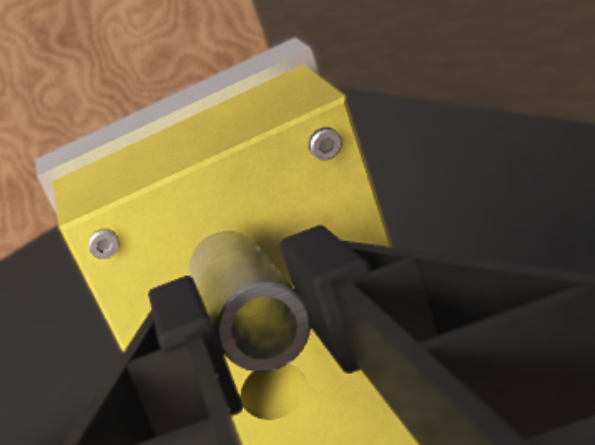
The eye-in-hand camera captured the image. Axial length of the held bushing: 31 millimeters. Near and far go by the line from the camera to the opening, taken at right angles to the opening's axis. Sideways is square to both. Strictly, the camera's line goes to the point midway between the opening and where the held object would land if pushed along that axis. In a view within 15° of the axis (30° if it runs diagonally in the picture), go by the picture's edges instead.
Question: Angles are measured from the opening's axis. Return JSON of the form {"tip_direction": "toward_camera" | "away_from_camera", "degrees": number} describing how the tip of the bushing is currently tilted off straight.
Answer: {"tip_direction": "away_from_camera", "degrees": 12}
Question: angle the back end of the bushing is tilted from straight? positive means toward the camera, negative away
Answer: +12°
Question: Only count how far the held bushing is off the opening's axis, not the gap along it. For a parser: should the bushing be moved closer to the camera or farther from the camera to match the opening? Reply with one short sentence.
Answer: It should be moved farther from the camera.
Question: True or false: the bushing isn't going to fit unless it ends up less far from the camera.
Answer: False
